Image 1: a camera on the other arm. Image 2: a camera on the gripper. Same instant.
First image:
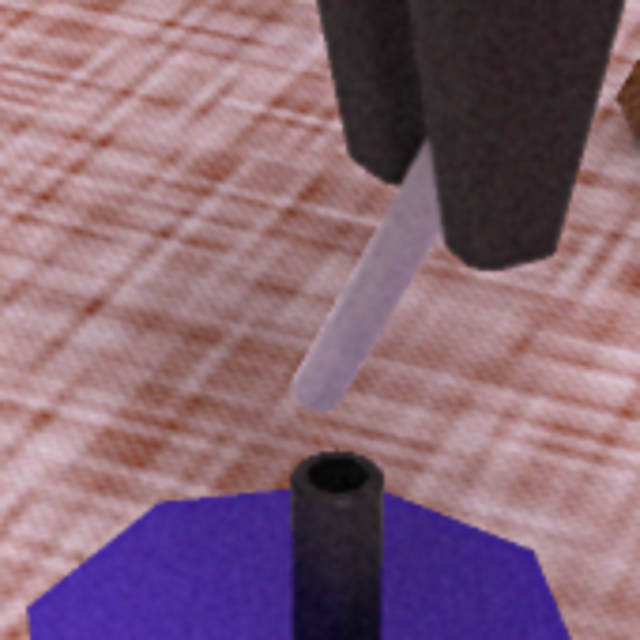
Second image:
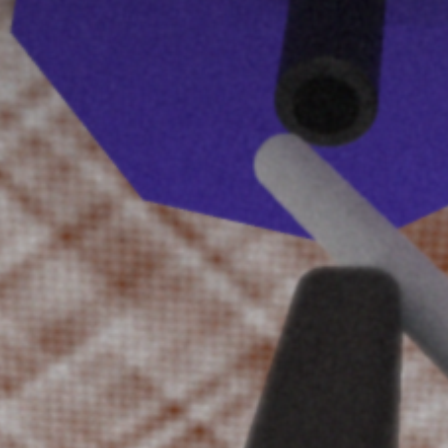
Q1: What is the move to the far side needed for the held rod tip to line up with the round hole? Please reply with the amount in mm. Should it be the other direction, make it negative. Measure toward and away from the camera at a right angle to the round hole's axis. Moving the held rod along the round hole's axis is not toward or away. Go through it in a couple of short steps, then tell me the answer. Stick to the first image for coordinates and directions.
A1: The first image: tip at (315, 391), round hole at (337, 475)
The second image: tip at (281, 160), round hole at (325, 105)
Let g be the gap along the axis, d the offset away from the first image's camera, and s the offset to the right in the first image
s ≈ -1.9 mm
In the first image it looks 7.4 mm out along the axis: 0.82 g + 0.58 d = 7.4
In the second image it looks -3.0 mm across the axis (right is positive): -0.95 d + 0.32 s = -3.0
Solving: g = 7.2 mm, d = 2.5 mm
Final answer: -2.5

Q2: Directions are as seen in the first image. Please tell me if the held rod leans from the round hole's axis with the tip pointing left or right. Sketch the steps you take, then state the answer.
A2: Tip at (315, 391)
20 mm back along its center line: (395, 253)
If it were straight, that would be at (315, 189)
The difference has a component of 79.8 px right
At about 12.03 px/mm, that's 79.8 / 12.03 = 6.6 mm
Its tail end leans asin(6.6 / 20) = 19° that way, so its tip points left
Final answer: Left

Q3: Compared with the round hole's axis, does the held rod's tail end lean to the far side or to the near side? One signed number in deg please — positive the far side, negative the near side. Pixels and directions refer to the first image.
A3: -20
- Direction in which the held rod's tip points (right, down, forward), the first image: [-0.39, 0.45, 0.81]
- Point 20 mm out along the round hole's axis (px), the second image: (309, 248)
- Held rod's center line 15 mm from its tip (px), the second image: (355, 234)
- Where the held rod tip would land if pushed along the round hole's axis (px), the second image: (288, 111)
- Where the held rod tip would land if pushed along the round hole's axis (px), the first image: (316, 459)

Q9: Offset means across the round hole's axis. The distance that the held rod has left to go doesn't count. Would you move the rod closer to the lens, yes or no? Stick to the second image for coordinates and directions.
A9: Yes

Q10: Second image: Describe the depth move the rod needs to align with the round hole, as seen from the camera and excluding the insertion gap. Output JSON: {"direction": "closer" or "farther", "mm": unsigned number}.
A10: {"direction": "closer", "mm": 1.1}

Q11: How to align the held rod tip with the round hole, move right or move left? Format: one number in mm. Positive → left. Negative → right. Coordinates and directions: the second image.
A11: -3.0
